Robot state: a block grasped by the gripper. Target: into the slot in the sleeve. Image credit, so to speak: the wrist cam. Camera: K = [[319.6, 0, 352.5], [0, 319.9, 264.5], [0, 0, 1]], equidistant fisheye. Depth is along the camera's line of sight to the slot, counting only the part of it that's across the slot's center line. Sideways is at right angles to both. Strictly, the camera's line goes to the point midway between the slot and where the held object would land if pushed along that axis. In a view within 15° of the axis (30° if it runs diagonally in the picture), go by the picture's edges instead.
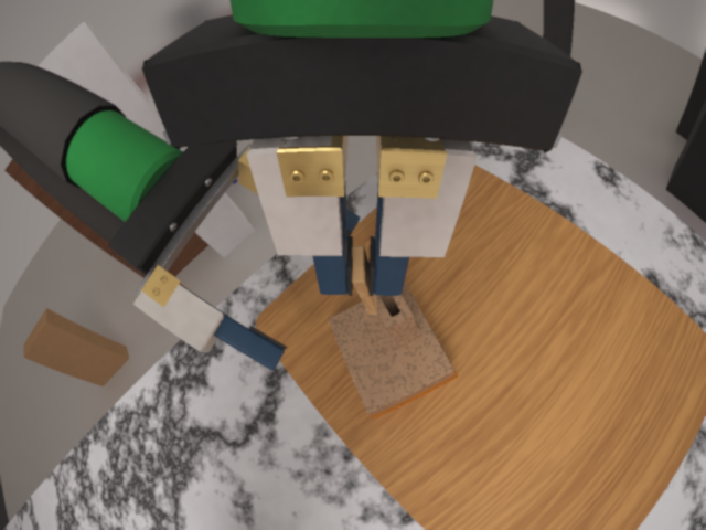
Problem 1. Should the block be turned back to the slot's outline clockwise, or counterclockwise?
counterclockwise
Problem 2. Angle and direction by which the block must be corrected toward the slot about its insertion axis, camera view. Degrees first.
24° counterclockwise
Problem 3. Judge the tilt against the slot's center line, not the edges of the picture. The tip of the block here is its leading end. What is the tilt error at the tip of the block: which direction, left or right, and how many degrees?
Left, 3°
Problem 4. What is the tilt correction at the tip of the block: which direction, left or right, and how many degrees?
Right, 3°
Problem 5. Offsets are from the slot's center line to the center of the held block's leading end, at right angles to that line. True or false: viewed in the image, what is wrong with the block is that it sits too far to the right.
False
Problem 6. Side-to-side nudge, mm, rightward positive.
9.8 mm
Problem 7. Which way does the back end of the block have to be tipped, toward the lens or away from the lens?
Away from the lens
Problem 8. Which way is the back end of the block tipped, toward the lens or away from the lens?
Toward the lens
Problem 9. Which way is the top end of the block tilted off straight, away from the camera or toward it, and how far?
Toward the camera, 13 degrees
